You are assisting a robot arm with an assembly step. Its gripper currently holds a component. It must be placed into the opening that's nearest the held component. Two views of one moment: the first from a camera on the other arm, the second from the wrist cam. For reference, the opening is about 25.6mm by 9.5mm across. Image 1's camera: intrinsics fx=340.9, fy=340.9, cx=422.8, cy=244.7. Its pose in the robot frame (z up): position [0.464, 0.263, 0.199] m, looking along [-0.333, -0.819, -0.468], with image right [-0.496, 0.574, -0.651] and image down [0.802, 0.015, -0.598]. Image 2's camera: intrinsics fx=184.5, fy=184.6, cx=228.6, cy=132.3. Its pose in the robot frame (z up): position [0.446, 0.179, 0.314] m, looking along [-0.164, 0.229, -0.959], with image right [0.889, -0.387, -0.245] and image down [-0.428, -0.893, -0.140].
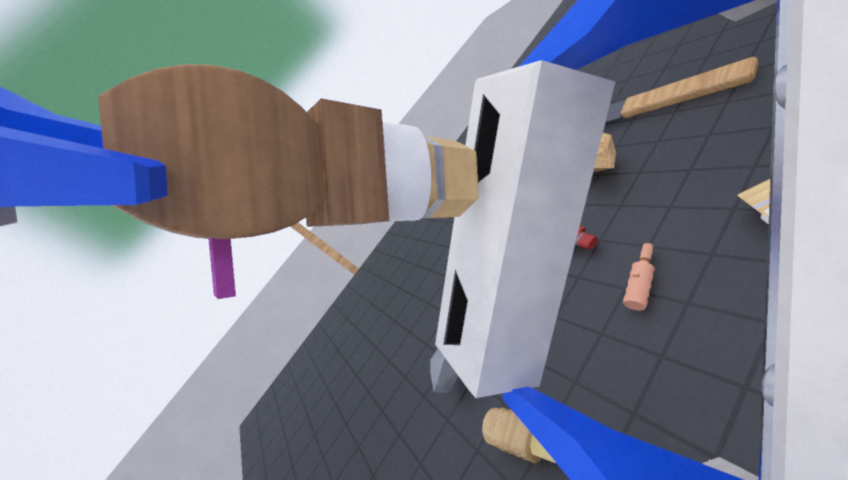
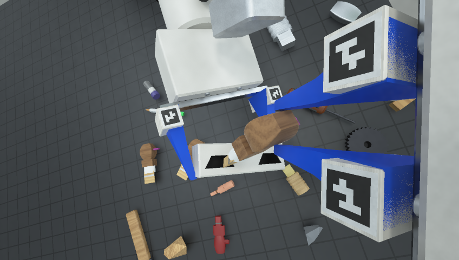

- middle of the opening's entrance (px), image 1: (484, 144)
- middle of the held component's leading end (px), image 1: (468, 177)
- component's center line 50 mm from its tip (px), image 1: (276, 166)
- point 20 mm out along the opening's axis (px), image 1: (416, 133)
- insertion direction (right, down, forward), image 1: [0.92, 0.02, 0.39]
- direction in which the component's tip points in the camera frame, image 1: [0.79, -0.08, 0.60]
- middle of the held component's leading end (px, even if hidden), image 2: (231, 160)
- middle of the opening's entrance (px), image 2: (220, 161)
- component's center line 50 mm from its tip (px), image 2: (262, 136)
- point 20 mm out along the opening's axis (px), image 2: (229, 160)
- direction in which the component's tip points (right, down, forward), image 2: [-0.39, 0.42, 0.82]
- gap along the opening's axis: 3.6 mm
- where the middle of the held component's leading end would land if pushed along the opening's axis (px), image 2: (229, 160)
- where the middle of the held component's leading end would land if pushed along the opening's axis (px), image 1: (479, 178)

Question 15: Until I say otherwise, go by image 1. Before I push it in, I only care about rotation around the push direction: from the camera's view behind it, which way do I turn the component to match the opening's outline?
Clockwise

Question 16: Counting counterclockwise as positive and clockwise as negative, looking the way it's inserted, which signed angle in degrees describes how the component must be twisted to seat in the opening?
-16°

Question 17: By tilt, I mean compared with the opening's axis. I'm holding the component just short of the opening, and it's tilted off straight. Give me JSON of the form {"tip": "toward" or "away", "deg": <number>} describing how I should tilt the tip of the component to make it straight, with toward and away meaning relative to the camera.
{"tip": "toward", "deg": 15}

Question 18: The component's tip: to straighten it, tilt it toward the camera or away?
Toward, by 15°.

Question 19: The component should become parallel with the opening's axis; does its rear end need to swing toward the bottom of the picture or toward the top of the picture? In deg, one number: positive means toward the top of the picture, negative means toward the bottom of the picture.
+1
